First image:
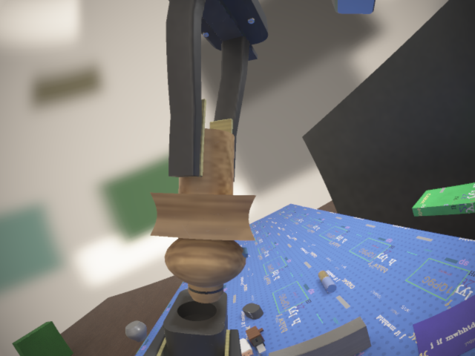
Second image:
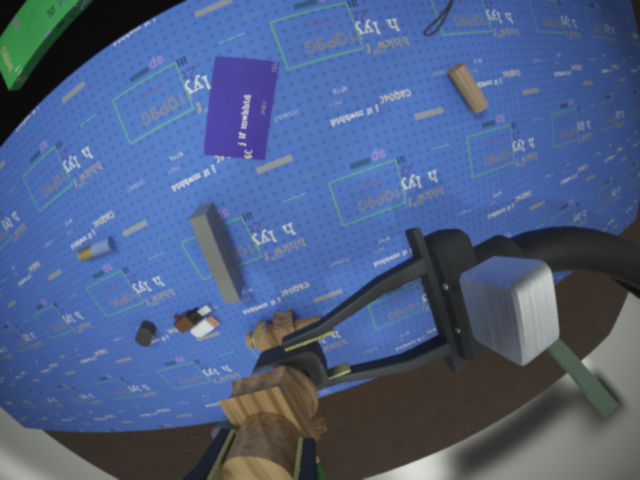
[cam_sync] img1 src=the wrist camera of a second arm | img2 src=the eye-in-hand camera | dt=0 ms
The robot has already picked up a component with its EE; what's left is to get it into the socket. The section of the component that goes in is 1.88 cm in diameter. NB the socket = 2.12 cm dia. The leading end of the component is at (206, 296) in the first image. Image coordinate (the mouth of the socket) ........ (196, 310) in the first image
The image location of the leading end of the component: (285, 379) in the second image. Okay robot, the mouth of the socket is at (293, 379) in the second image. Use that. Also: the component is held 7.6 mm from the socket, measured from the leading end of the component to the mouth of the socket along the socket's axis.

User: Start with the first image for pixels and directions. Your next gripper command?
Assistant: Move the component 5.4 mm left and 1.9 mm toward the camera. Then slide it straight in.
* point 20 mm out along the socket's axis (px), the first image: (194, 277)
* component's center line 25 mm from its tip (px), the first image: (205, 253)
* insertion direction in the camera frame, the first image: [0.00, 1.00, -0.04]
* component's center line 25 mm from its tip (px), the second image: (279, 401)
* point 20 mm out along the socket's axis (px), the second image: (291, 395)
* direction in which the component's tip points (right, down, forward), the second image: [0.02, -0.02, 1.00]
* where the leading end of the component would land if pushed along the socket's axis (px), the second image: (286, 374)
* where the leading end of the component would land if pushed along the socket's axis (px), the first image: (206, 308)
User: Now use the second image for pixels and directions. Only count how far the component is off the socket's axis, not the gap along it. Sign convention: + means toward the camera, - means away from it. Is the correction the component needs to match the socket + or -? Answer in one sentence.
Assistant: The correction is -.
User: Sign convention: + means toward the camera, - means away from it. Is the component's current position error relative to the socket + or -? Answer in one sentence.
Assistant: The error is +.
